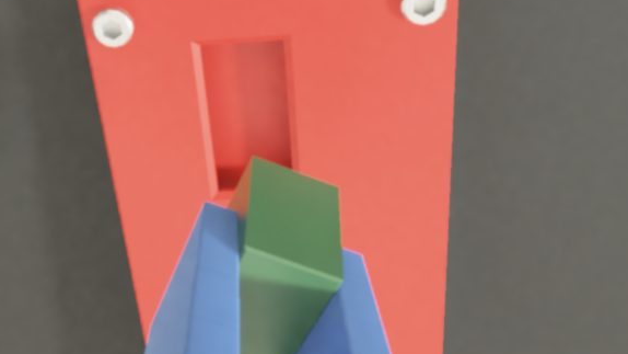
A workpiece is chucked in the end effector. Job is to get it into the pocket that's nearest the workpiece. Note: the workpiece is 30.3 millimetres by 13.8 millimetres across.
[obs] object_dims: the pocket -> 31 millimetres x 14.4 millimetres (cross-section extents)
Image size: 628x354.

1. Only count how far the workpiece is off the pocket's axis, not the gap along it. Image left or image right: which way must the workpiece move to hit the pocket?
Image left
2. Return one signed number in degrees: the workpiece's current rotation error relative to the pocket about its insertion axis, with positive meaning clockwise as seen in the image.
27
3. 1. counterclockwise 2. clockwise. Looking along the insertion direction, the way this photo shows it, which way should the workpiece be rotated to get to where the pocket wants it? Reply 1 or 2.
1
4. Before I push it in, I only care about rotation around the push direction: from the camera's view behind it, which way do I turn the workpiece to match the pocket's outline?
Counterclockwise
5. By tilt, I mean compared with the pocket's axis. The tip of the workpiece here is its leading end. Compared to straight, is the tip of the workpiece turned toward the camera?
Yes
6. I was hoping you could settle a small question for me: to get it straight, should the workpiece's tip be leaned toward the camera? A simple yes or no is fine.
No
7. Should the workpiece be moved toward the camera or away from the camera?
toward the camera
